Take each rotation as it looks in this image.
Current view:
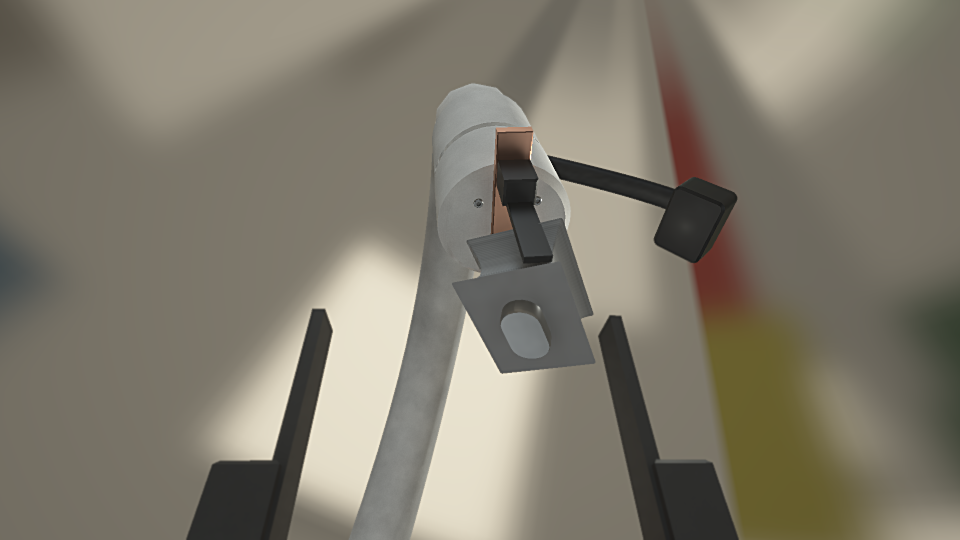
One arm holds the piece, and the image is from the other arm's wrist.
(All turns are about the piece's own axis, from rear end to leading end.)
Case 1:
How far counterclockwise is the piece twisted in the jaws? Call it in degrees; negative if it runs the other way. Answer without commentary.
23
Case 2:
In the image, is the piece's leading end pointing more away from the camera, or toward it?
Toward
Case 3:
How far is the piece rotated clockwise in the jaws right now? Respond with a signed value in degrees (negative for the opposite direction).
-23
